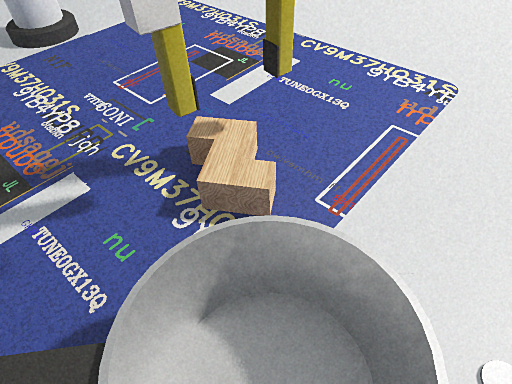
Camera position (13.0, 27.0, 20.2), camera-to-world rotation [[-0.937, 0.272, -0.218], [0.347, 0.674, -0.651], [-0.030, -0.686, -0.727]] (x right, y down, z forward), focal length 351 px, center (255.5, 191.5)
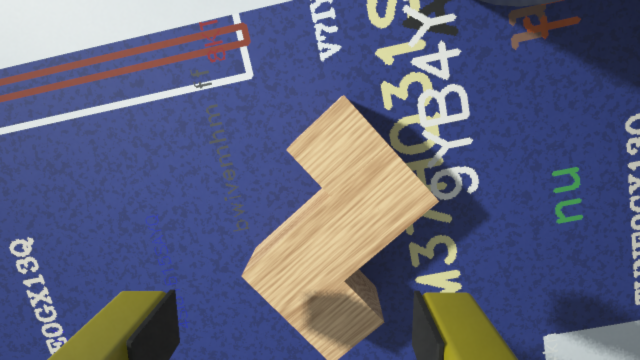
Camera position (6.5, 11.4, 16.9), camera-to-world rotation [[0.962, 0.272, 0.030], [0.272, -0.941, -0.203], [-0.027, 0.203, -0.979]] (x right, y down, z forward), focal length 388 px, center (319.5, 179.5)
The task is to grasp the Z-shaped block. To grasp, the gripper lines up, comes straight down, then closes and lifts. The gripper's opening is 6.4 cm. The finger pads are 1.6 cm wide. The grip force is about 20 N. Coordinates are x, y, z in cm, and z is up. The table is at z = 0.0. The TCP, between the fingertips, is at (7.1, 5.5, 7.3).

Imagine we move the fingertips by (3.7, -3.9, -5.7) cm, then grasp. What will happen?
It slips out as the fingers close.
